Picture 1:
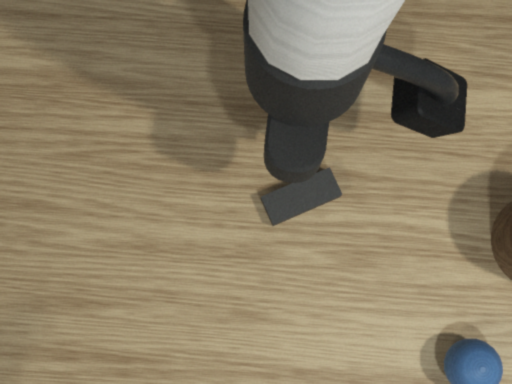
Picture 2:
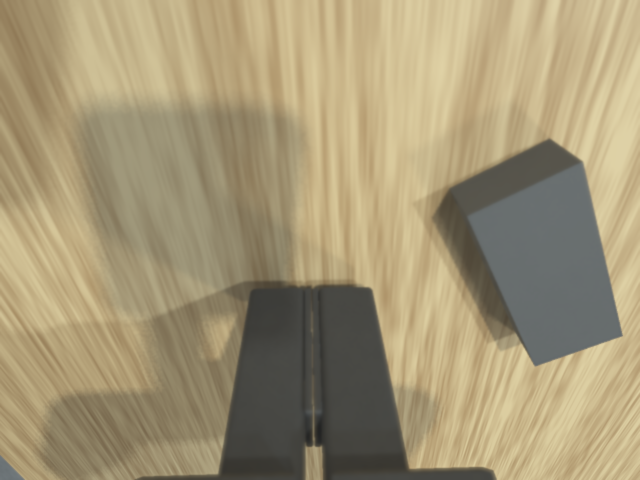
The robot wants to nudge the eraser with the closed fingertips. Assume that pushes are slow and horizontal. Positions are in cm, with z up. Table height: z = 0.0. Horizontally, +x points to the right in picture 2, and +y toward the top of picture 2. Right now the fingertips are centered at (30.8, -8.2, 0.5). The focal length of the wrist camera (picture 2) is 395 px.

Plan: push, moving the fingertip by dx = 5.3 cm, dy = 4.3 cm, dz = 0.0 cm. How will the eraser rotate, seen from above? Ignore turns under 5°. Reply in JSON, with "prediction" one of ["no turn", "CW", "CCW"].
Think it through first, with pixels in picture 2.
The push goes from (311, 305) to (590, 131).
In picture 2, it goes mostly right.
The center of mass is at (541, 266).
The push's line passes above the center of mass.
Pushing right, above the center of mass, turns it clockwise.
Answer: {"prediction": "CW"}

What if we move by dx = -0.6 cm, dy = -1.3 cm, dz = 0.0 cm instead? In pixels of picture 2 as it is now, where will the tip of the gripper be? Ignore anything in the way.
(288, 341)

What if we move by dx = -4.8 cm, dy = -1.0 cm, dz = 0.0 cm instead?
(125, 336)
